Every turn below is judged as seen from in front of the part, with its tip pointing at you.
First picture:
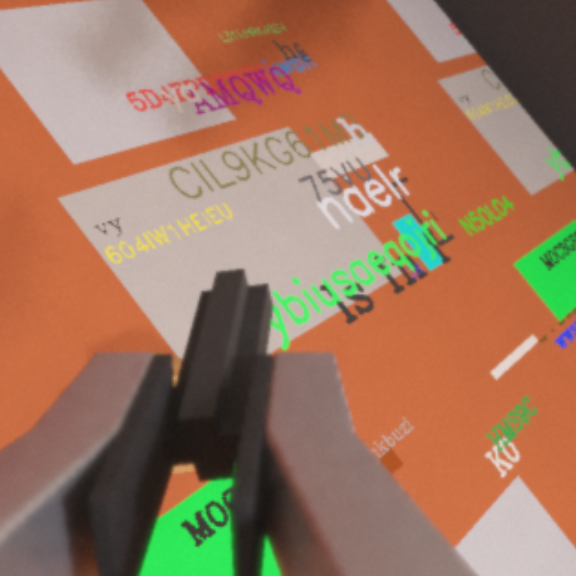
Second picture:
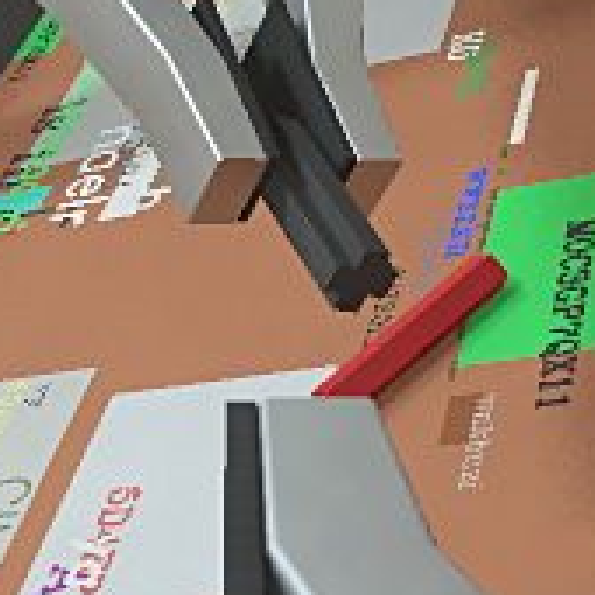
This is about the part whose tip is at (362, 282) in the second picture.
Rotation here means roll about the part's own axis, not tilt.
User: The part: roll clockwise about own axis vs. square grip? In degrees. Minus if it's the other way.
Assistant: 9

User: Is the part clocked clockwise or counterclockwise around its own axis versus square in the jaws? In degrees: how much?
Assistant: Clockwise, 9°
